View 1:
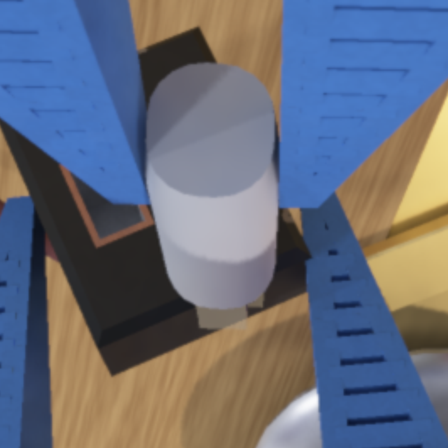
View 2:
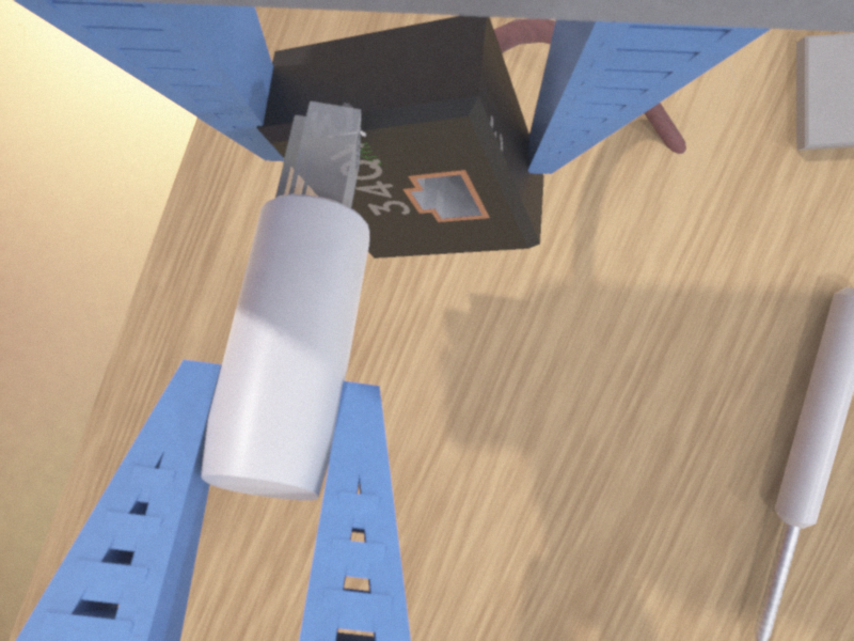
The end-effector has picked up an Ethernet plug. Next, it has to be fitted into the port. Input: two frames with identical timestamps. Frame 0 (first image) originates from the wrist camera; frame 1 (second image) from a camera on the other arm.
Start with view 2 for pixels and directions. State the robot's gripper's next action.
Turn the Ethernet plug 26° anticlockwise, as seen from its tail end. Shift the Ethernet plug 18.0 mm to the right and 14.4 mm away from the viewer. Then guide it straight in.
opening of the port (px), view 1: (106, 194)
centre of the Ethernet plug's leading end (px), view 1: (224, 289)
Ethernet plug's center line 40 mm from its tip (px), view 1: (213, 166)
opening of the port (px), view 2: (450, 197)
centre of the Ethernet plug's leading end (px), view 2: (336, 132)
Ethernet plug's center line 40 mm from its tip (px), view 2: (277, 414)
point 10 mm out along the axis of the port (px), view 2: (444, 253)
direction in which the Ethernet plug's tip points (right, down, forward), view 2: [0.12, -0.92, 0.38]
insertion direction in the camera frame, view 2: [0.11, -0.93, 0.35]
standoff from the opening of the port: 1.4 mm
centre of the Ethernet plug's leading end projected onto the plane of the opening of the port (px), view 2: (338, 123)
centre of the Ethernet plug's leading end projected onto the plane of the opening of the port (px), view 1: (225, 293)
